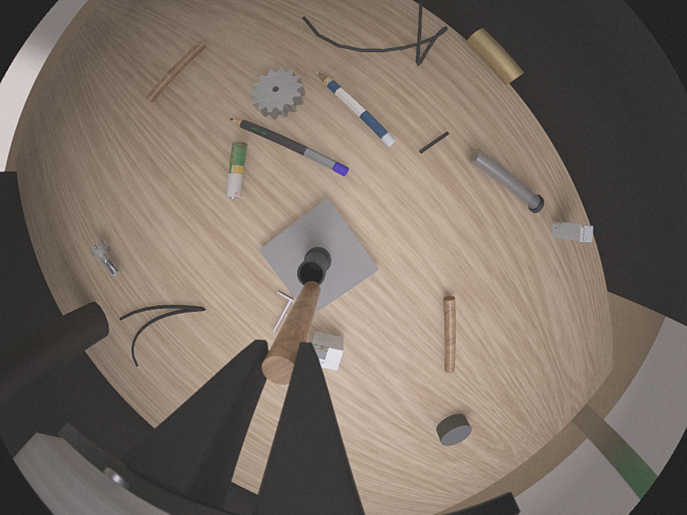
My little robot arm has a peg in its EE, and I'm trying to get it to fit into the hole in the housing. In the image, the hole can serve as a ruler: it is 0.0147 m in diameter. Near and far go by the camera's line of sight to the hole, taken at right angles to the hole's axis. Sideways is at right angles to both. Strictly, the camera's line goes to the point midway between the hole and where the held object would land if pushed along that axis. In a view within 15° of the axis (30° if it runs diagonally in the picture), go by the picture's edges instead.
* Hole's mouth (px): (310, 274)
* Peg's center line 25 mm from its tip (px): (306, 302)
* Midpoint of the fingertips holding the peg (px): (285, 355)
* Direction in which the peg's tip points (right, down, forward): [0.01, -0.18, 0.98]
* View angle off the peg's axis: 19°
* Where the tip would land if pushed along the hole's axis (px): (311, 289)
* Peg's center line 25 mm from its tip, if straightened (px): (306, 303)

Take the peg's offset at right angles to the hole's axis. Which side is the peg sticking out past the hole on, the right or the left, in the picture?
right

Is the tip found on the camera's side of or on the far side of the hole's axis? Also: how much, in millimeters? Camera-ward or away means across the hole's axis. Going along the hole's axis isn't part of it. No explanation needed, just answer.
10 mm to the far side

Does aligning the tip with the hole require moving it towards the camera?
Yes
